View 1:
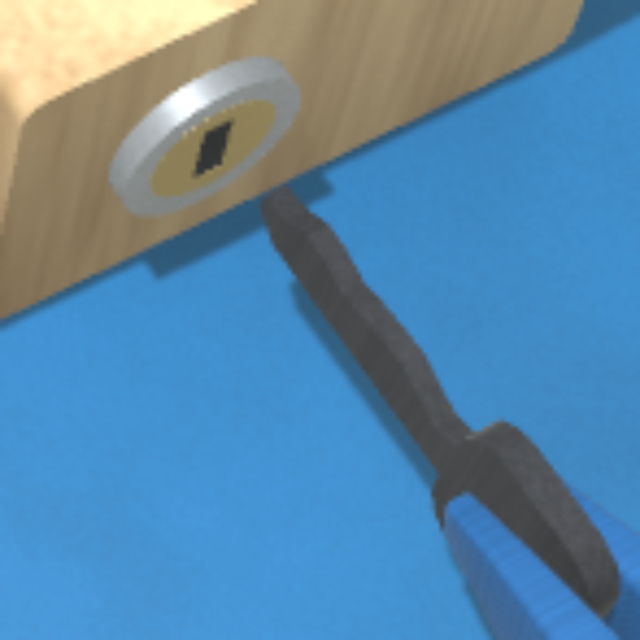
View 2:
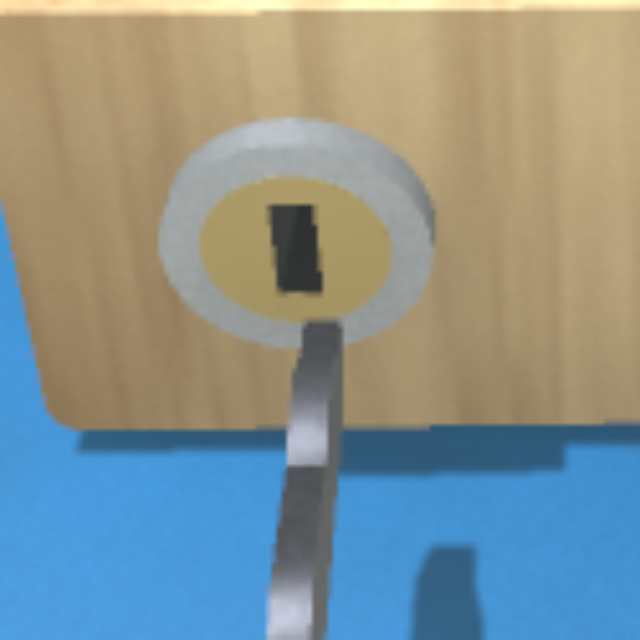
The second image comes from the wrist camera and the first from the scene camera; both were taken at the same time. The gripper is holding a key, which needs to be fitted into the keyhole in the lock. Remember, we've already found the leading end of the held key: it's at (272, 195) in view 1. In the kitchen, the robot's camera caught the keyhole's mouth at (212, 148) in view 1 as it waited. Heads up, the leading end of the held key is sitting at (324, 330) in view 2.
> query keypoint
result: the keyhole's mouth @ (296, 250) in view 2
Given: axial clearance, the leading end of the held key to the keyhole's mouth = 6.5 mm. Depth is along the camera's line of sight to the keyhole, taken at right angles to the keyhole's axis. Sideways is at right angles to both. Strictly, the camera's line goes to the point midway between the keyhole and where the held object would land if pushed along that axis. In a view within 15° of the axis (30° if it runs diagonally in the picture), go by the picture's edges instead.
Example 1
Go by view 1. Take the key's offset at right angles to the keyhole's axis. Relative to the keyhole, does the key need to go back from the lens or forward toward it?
Forward toward the lens, 2.2 mm.
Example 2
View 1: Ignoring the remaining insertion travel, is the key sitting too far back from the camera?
Yes.
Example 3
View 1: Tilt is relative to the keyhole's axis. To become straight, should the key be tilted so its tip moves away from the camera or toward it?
It should be tilted so its tip moves away from the camera.
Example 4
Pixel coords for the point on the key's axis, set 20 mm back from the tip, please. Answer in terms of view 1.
(394, 362)
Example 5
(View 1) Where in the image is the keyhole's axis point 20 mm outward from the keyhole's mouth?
(327, 311)
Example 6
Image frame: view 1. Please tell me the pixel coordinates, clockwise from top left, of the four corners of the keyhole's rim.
(204, 131), (233, 117), (220, 165), (191, 179)
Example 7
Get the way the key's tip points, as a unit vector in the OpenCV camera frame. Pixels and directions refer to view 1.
[-0.51, -0.81, 0.28]
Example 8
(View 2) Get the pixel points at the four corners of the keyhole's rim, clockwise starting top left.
(267, 205), (314, 204), (323, 294), (278, 295)
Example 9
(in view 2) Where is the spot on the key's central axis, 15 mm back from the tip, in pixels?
(306, 528)
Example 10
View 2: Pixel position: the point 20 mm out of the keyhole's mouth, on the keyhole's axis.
(248, 482)
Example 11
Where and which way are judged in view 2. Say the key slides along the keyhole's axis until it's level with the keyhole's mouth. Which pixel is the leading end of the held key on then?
(336, 262)
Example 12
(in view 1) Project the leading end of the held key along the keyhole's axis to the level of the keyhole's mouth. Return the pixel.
(235, 143)
